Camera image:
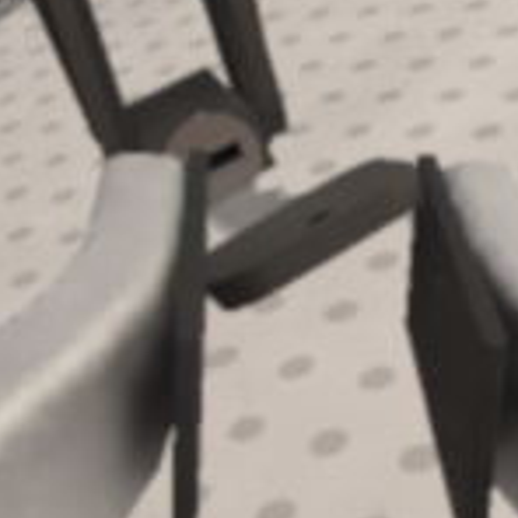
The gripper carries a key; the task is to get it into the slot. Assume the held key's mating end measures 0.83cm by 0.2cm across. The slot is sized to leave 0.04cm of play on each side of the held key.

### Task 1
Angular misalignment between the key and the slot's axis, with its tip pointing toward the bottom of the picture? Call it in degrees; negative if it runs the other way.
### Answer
+11

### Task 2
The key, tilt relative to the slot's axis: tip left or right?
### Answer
Right

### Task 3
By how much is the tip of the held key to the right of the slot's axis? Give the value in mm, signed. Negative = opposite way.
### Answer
-2

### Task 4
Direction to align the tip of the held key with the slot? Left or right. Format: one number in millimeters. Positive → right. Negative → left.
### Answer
+2

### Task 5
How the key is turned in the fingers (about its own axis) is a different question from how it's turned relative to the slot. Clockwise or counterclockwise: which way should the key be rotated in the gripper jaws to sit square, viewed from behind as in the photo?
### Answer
Clockwise

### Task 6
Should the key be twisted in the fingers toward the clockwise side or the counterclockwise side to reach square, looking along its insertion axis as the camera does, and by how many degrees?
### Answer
the clockwise side, 31 degrees

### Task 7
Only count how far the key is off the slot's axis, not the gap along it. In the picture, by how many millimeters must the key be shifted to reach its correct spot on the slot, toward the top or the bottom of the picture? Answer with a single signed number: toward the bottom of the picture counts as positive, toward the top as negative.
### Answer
+2 mm
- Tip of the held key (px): (236, 202)
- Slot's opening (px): (213, 161)
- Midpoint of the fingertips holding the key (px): (308, 238)
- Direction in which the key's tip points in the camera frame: [-0.16, 0.00, 0.99]
